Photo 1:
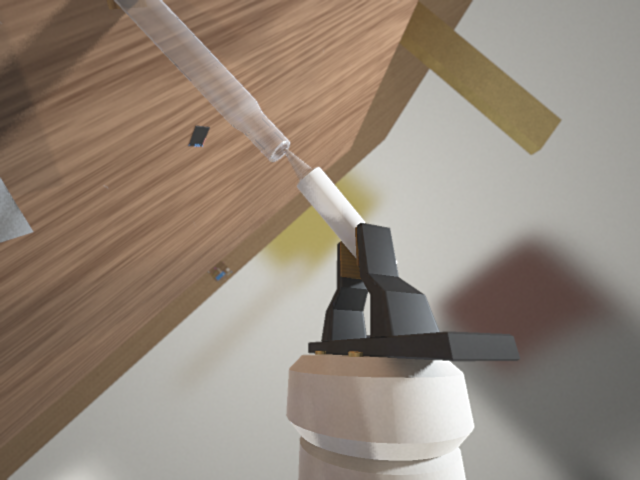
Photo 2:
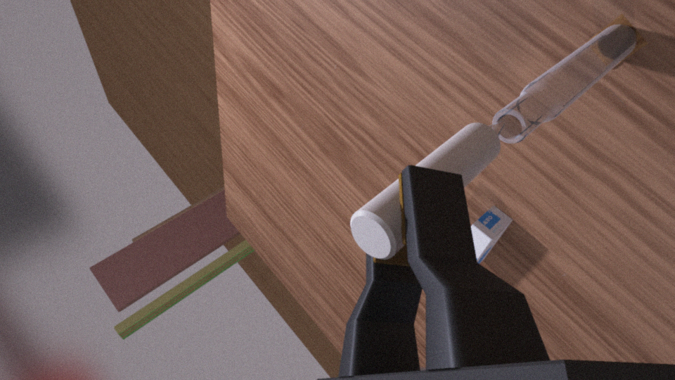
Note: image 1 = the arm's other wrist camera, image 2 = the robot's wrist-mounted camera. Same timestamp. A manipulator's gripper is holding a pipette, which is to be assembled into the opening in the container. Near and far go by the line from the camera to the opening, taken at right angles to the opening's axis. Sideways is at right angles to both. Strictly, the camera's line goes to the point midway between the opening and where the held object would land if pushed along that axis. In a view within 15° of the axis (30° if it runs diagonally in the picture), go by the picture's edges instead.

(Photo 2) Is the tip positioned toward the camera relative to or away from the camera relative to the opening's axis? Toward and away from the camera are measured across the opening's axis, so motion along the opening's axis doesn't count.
away
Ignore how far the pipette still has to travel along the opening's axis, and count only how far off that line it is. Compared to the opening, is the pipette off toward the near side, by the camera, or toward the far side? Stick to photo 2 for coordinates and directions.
Toward the far side, 0.9 mm.
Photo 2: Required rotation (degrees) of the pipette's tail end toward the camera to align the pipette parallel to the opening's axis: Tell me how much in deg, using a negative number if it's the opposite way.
-3
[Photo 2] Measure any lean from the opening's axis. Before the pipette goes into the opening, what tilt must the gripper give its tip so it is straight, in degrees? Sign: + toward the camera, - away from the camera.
+3°
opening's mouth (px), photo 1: (280, 152)
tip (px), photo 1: (284, 149)
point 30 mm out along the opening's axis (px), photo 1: (322, 197)
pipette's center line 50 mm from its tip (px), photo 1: (350, 228)
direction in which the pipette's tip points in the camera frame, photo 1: [-0.64, -0.77, -0.03]
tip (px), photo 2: (502, 123)
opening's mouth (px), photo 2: (508, 127)
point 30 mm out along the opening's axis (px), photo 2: (463, 162)
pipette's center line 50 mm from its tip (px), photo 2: (428, 186)
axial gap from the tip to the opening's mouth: 0.2 mm
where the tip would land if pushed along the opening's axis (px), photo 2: (502, 123)
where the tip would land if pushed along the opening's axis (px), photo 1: (284, 148)
